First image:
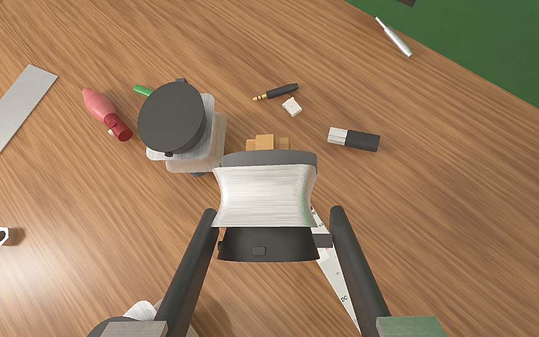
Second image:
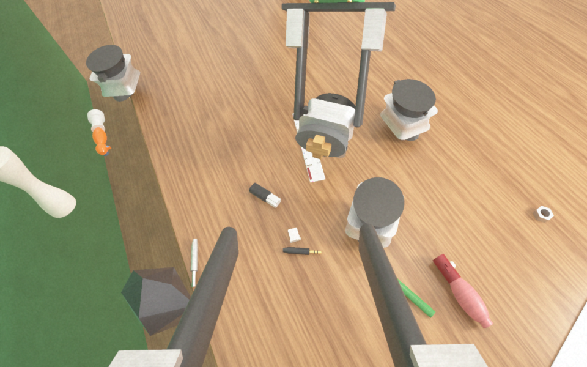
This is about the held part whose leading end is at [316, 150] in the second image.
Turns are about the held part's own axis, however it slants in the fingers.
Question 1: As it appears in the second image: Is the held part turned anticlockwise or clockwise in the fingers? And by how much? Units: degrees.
9 degrees clockwise
